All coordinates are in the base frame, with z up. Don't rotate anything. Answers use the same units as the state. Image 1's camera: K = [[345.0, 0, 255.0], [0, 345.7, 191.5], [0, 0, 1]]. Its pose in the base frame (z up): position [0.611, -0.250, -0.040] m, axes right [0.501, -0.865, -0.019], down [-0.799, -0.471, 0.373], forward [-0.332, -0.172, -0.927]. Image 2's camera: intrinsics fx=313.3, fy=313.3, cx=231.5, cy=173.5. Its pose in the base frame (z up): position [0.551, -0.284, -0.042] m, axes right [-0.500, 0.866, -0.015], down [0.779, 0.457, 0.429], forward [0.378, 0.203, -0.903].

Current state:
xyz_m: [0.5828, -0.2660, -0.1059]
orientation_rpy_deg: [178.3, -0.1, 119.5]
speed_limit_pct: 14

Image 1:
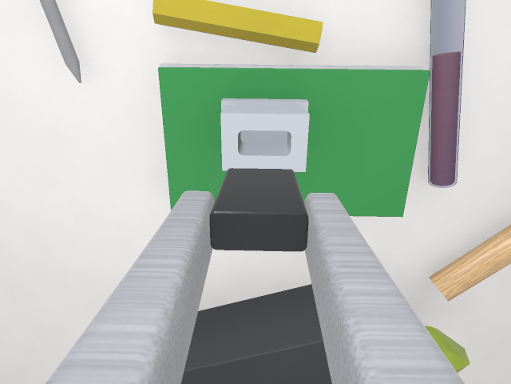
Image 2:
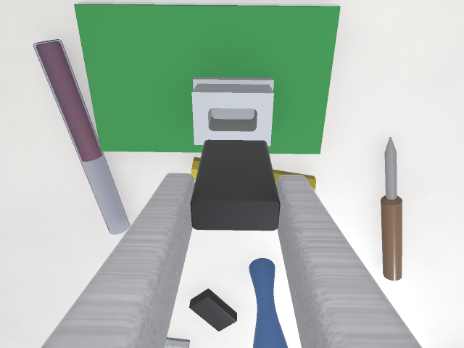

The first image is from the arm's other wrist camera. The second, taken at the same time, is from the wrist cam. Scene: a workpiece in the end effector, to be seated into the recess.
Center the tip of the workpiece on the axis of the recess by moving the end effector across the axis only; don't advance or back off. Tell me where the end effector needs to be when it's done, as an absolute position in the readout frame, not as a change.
[0.5845, -0.2666, -0.1059]

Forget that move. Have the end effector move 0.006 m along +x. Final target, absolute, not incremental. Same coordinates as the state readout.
[0.5888, -0.2660, -0.1059]
